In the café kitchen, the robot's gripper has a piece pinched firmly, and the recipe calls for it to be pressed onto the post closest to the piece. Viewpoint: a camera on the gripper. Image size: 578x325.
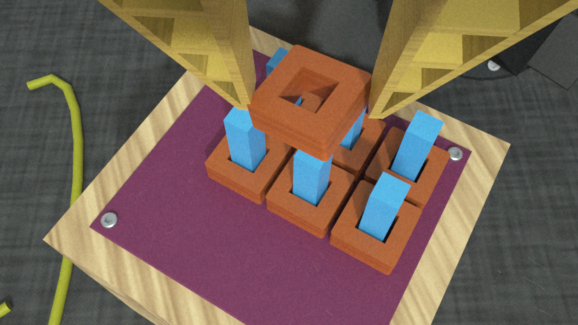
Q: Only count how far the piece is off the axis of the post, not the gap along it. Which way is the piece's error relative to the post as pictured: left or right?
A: Left

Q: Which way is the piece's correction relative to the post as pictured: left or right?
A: Right

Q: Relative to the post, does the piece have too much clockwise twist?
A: Yes.

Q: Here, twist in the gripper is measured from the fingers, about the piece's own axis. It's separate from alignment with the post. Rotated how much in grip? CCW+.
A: -29.4°

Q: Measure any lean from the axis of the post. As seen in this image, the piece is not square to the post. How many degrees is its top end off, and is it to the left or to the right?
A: 7.0 degrees, to the left

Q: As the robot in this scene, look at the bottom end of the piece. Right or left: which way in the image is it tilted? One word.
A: right

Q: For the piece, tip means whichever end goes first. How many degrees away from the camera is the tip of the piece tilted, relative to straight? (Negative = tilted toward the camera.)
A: -3.3°
